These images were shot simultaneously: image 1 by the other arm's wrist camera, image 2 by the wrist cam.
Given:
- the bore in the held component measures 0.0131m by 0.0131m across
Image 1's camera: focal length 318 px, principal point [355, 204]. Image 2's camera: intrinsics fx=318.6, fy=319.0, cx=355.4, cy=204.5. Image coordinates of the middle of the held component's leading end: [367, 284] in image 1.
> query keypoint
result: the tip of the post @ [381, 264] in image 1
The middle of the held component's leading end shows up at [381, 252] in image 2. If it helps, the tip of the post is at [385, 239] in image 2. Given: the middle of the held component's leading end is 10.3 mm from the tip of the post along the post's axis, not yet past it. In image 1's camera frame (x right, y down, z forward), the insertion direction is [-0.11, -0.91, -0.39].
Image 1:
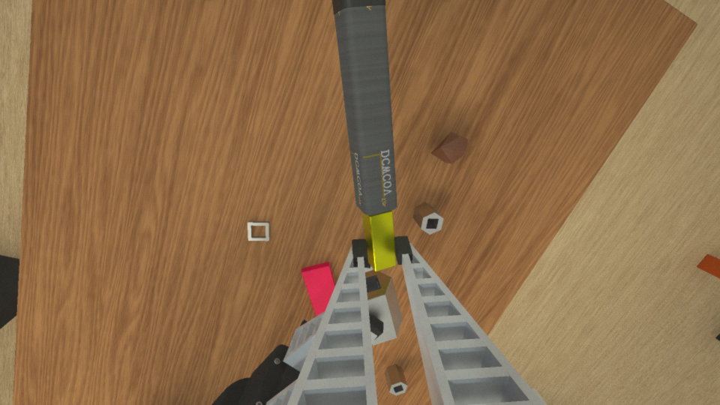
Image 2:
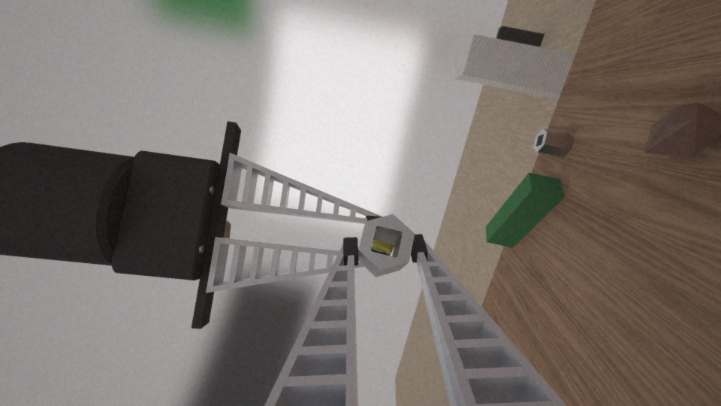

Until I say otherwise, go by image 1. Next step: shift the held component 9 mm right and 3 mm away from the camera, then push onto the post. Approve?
Not yet. Tilt the held component's tail end 8° left, pivoting on its leading end. Twist it 10° clockwise, as seen from its tail end. Then make that move, and push it straight on.
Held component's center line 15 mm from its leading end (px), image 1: [373, 305]
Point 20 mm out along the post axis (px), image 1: [384, 293]
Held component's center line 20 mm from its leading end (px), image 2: [384, 246]
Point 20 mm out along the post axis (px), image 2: [389, 236]
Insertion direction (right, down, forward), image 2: [0.01, 0.18, 0.98]
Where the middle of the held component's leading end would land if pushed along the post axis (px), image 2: [379, 253]
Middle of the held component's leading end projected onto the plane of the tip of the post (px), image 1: [366, 269]
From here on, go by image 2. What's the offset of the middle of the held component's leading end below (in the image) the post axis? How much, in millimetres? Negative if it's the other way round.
8
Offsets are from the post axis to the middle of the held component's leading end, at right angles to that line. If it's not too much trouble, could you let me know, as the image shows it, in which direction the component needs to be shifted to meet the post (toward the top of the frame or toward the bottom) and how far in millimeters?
Toward the top of the frame, 8 mm
